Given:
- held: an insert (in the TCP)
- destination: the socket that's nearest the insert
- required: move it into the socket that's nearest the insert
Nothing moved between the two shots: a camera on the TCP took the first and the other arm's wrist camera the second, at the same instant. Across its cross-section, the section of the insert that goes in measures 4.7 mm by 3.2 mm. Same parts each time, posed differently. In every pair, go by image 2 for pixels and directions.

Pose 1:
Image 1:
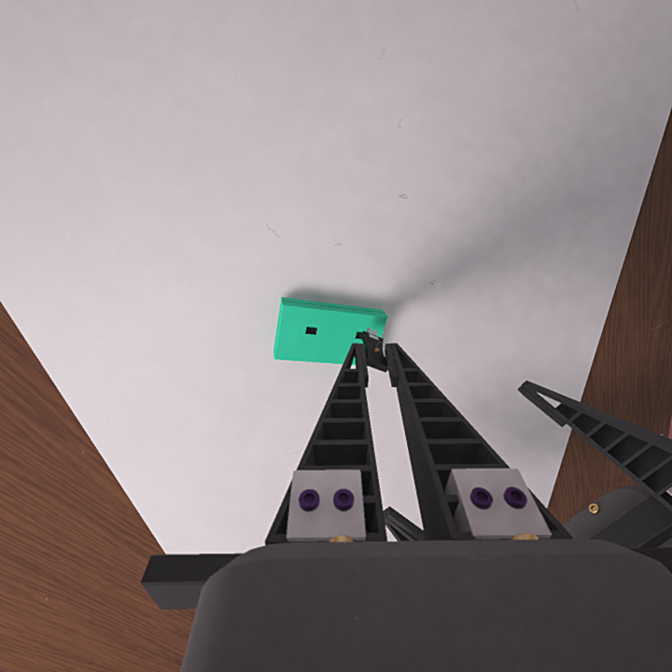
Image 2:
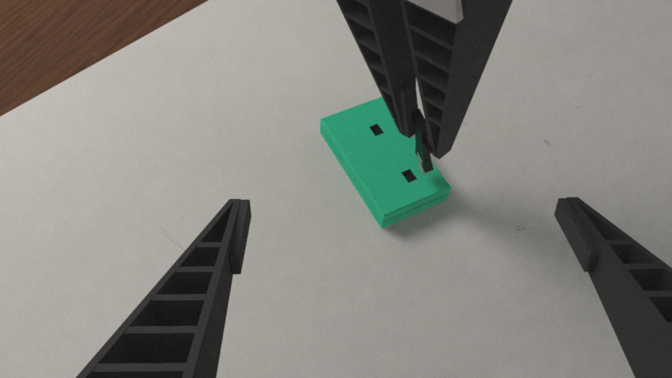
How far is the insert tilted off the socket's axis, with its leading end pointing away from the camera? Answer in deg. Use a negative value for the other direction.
-1
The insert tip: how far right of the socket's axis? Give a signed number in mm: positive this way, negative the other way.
+5.1
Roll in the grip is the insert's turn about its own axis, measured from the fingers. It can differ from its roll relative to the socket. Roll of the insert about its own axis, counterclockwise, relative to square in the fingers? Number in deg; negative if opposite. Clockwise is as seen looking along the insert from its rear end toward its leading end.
-25
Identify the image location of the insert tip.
(425, 169)

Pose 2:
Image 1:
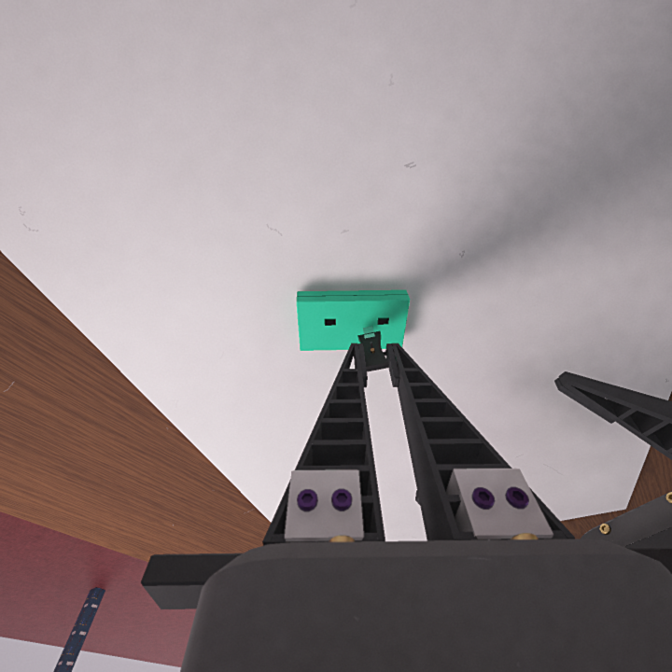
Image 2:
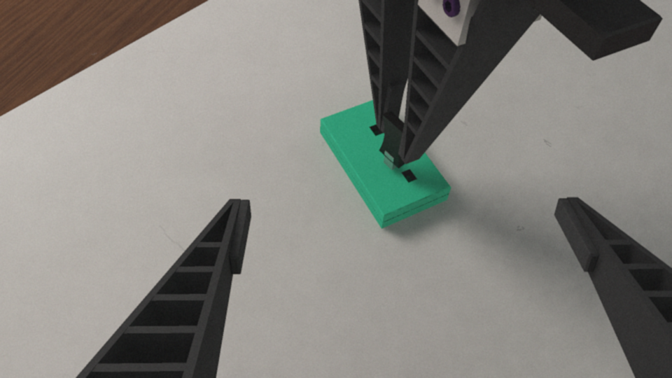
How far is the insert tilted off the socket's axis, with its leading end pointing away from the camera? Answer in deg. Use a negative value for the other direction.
+3
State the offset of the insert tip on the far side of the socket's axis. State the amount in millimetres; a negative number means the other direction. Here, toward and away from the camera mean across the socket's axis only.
+2.9
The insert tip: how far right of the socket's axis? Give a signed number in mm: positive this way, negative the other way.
-7.5
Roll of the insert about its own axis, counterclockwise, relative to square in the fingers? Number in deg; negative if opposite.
+12
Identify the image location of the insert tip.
(390, 164)

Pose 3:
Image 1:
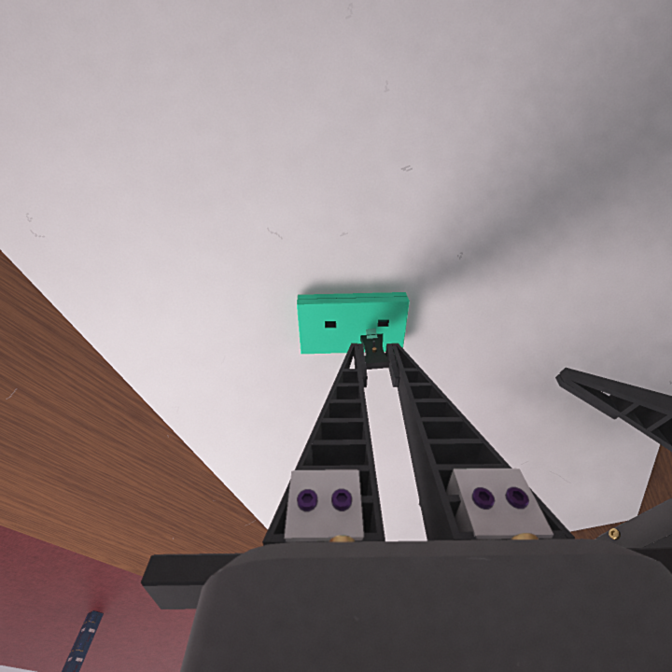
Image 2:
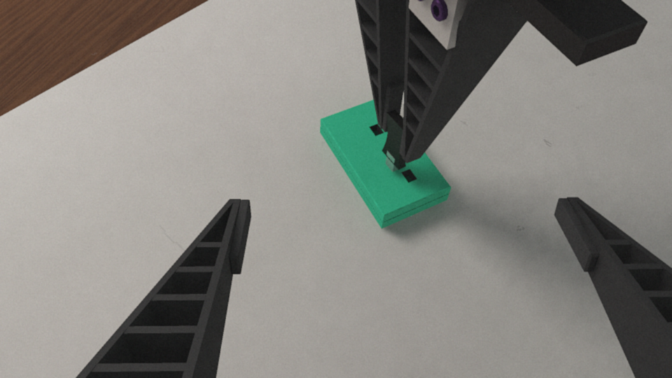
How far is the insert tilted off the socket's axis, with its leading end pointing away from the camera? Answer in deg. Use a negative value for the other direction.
-1
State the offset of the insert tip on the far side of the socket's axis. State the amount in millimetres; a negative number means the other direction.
+2.0
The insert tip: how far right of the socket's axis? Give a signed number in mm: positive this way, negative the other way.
-6.8
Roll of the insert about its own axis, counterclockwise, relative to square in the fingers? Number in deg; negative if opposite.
+6
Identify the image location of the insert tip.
(392, 166)

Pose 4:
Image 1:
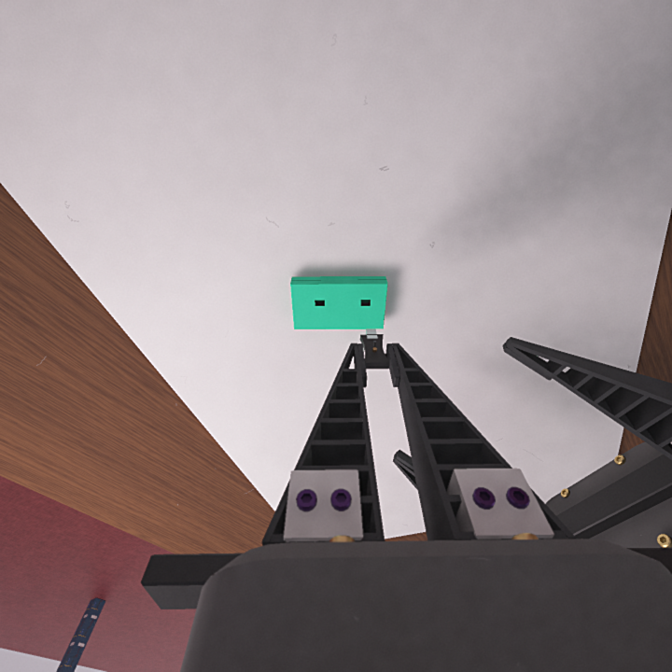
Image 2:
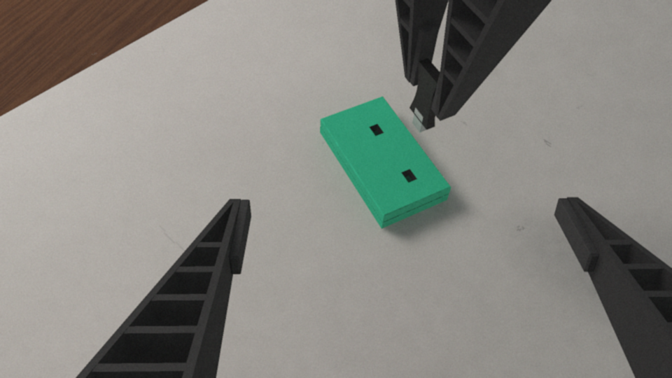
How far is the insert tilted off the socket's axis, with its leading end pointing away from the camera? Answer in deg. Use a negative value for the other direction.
0
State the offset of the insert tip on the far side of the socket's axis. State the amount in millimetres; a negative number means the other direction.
0.0
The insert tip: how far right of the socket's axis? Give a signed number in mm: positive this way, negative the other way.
0.0
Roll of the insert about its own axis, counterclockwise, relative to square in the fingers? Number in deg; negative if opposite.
0
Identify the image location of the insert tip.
(420, 126)
